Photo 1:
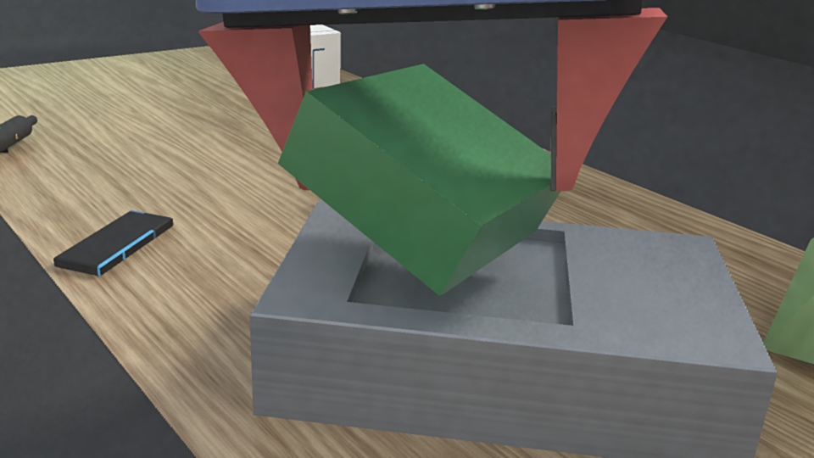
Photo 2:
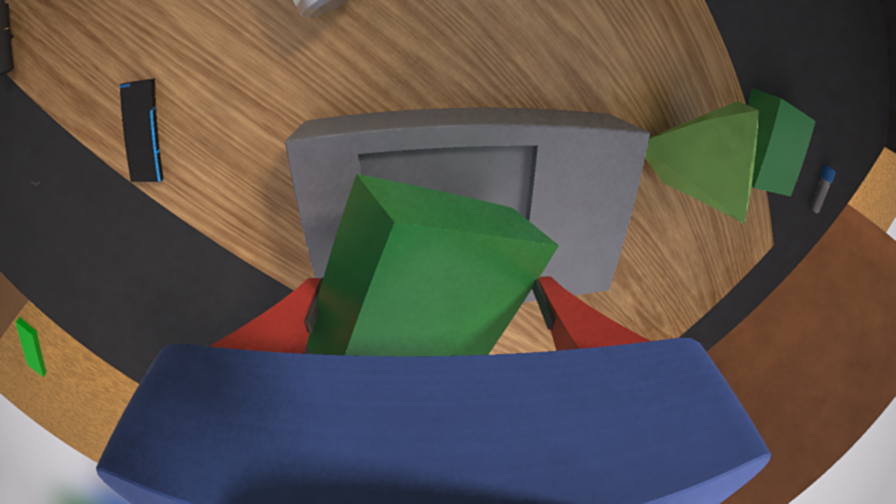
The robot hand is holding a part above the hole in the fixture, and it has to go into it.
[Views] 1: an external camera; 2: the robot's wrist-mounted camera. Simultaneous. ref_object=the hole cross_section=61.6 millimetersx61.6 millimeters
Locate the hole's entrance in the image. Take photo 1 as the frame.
x=466, y=263

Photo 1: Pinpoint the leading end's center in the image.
x=414, y=199

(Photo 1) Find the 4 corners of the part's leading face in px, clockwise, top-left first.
x=277, y=163, x=394, y=125, x=535, y=231, x=440, y=296

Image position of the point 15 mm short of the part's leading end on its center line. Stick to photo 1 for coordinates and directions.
x=435, y=158

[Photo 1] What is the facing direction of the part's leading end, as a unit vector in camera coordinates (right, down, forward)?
[-0.39, 0.75, 0.53]

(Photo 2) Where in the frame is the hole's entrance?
x=451, y=227

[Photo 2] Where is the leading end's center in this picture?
x=411, y=273

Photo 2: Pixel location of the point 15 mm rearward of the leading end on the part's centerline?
x=433, y=303

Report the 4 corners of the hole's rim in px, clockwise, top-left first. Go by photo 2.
x=357, y=154, x=537, y=145, x=520, y=284, x=377, y=299

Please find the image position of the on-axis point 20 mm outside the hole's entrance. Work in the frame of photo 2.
x=460, y=257

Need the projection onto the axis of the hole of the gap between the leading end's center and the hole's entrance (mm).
21

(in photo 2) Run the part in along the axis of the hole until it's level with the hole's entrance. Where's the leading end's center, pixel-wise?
x=407, y=240

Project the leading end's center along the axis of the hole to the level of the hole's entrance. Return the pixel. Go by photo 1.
x=411, y=263

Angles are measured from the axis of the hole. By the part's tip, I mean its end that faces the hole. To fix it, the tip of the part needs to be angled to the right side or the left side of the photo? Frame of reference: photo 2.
It needs to be angled to the right side.

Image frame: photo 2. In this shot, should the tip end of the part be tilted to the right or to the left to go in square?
It should be tilted to the right.

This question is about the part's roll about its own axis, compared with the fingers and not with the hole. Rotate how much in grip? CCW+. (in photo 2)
+26°

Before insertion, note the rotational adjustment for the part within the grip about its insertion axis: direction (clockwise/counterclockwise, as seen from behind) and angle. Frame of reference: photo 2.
Counterclockwise, 26°

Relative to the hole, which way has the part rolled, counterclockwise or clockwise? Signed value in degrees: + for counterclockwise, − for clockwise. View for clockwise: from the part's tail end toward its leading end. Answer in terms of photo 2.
-26

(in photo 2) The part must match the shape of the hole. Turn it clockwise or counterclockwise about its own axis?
counterclockwise

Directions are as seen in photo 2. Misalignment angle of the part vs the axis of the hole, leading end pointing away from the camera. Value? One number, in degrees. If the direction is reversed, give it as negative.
-11

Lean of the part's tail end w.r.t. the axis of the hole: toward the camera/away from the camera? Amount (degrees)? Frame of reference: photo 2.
11° away

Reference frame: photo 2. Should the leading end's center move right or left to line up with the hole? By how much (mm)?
17 mm right

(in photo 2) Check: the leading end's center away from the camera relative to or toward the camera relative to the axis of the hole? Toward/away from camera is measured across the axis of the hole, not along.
away

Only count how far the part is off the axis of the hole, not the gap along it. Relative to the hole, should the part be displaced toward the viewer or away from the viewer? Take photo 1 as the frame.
Away from the viewer

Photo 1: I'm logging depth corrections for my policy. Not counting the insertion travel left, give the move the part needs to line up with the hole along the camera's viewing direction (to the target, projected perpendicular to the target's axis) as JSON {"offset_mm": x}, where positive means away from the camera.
{"offset_mm": 3}
